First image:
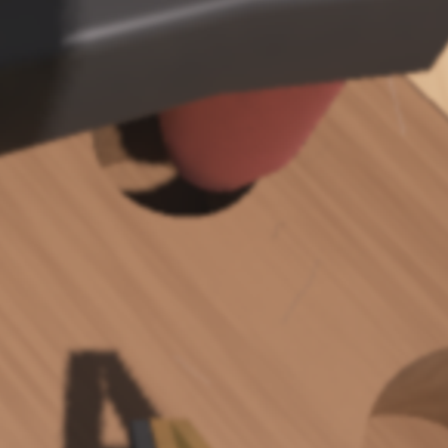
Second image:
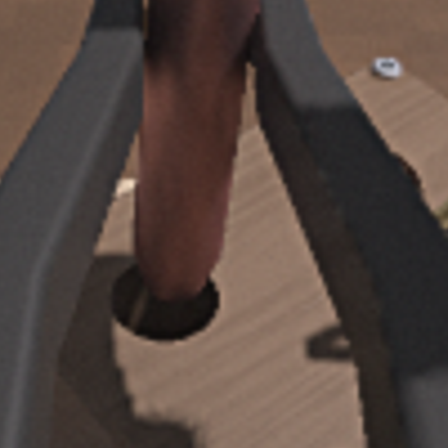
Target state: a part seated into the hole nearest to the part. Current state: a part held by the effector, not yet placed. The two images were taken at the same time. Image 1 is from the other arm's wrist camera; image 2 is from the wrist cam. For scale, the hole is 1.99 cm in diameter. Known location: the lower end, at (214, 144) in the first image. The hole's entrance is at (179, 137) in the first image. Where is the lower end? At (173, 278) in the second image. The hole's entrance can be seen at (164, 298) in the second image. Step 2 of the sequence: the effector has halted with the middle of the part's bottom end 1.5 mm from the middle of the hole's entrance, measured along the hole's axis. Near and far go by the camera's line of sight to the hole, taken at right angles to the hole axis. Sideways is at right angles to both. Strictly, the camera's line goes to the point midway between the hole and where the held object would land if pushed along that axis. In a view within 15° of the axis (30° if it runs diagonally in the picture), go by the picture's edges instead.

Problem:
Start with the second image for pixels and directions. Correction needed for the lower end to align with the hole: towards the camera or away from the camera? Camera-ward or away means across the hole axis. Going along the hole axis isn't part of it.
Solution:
towards
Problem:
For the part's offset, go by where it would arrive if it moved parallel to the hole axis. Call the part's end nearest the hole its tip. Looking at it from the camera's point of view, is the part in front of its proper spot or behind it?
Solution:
behind
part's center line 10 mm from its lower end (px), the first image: (234, 108)
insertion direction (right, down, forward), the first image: [-0.02, 0.47, 0.88]
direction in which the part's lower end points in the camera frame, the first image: [-0.02, 0.43, 0.90]
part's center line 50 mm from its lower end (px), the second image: (195, 67)
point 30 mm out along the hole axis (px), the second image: (166, 184)
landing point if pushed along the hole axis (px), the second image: (173, 283)
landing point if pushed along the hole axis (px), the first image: (212, 149)
